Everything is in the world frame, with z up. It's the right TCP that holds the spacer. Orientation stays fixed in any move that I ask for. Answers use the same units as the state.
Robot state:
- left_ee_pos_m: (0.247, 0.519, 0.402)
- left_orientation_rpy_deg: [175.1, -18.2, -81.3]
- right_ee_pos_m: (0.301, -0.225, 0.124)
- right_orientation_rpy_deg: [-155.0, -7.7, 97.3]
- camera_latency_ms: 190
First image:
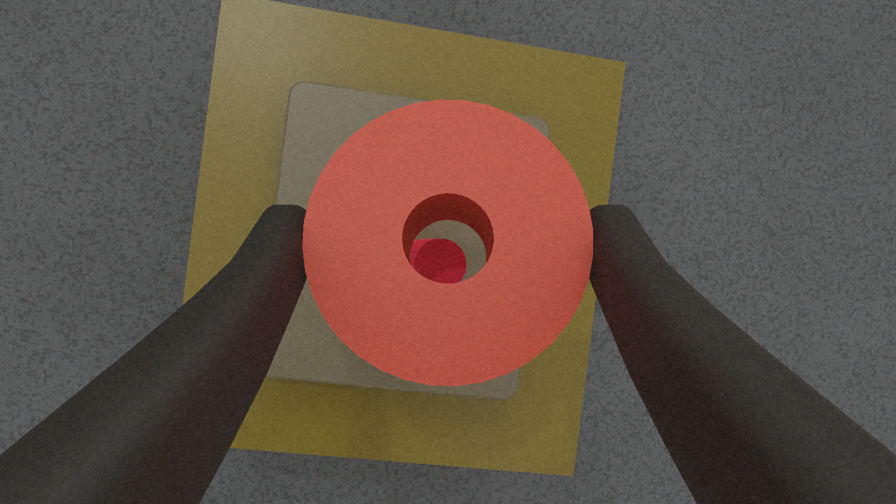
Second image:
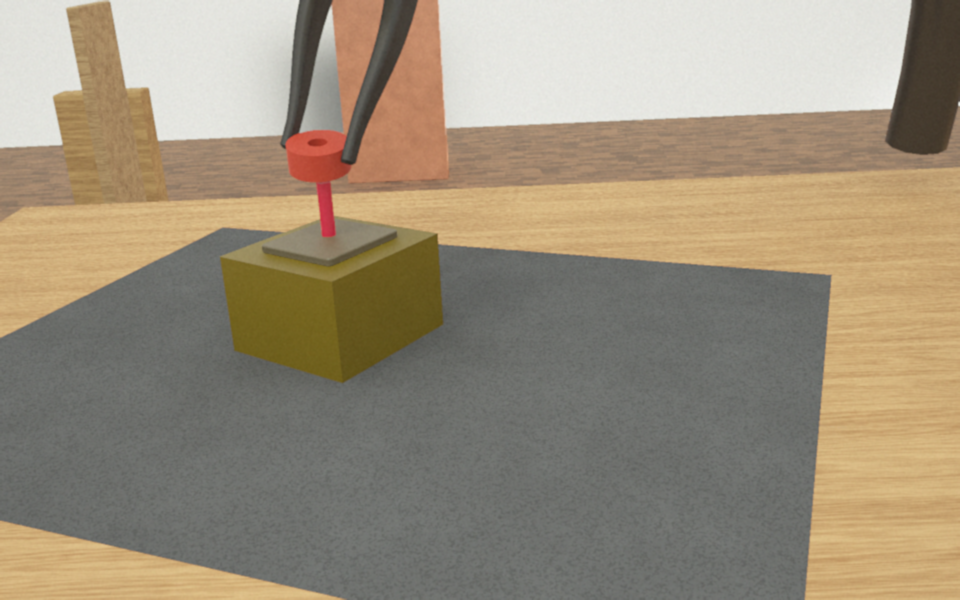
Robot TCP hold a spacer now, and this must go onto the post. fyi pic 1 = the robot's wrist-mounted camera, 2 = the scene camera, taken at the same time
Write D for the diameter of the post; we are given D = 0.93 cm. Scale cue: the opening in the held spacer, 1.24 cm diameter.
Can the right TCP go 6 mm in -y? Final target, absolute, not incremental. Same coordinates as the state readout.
(0.301, -0.231, 0.124)
